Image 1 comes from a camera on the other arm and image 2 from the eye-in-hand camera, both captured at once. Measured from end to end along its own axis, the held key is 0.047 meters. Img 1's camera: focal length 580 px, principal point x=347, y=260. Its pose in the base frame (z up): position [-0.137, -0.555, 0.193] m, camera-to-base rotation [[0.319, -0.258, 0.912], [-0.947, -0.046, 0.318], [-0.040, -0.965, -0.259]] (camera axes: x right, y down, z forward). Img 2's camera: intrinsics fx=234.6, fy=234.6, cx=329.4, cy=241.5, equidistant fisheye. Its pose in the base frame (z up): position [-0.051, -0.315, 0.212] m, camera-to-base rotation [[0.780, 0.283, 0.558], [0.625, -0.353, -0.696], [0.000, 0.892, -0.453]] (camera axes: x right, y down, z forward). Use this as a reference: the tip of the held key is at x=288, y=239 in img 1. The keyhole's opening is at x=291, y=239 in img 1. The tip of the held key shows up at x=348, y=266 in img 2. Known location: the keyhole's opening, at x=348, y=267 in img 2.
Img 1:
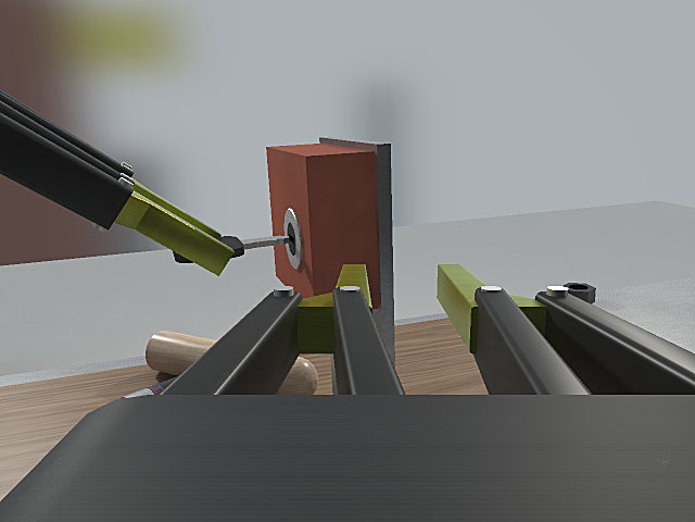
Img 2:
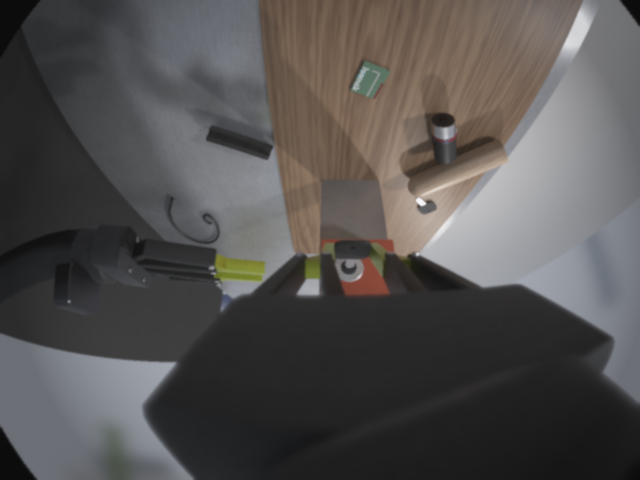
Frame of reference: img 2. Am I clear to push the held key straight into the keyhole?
Yes. It's lined up and straight, so slide it straight in.
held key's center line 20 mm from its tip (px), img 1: x=241, y=244
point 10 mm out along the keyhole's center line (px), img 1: x=268, y=241
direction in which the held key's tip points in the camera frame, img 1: [0.94, -0.13, 0.32]
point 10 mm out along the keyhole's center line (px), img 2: x=349, y=262
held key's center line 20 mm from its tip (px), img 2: x=350, y=257
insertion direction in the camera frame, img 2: [0.00, 0.45, 0.89]
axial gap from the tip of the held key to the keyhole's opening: 1.2 mm
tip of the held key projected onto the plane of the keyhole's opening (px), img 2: x=348, y=267
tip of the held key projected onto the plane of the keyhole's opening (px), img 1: x=291, y=239
